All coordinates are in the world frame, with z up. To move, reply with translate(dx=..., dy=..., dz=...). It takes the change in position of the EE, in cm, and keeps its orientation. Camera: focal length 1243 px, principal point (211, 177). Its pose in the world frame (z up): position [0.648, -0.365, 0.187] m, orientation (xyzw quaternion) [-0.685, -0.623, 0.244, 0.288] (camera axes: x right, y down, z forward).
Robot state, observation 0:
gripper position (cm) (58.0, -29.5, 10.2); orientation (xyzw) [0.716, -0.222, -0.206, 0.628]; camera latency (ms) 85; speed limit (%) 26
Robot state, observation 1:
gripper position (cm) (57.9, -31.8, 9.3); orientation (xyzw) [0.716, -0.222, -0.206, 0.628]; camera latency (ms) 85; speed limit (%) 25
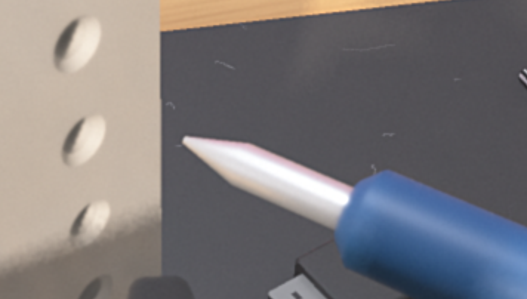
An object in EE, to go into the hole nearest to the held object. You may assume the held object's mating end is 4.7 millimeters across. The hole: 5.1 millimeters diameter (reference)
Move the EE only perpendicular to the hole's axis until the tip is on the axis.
translate(dx=0.0, dy=0.0, dz=0.4)

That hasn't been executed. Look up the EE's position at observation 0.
(58.0, -29.5, 10.2)

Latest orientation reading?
[0.716, -0.222, -0.206, 0.628]

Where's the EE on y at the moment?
-31.8
